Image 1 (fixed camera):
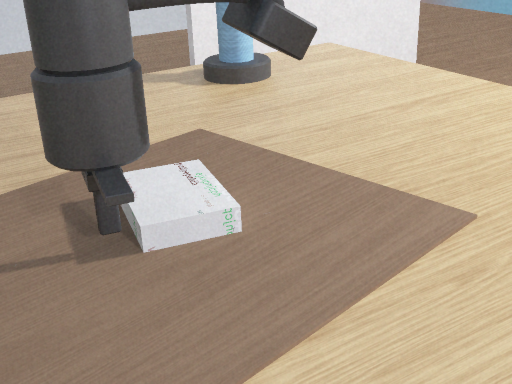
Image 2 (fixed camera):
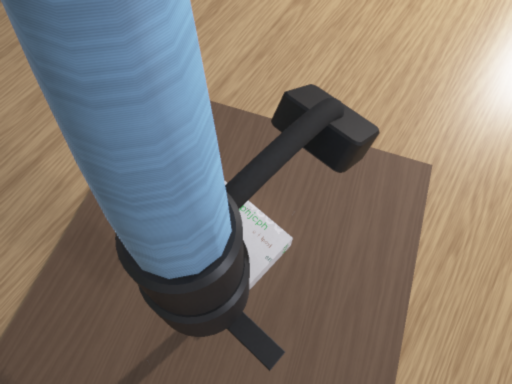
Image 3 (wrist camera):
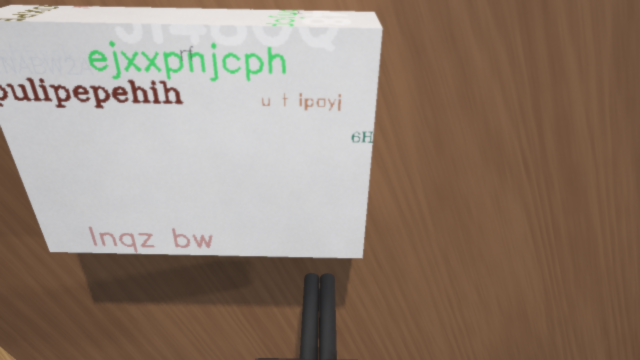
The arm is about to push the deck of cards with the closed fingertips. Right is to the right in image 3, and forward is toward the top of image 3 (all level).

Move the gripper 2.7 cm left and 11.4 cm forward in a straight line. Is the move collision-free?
No.
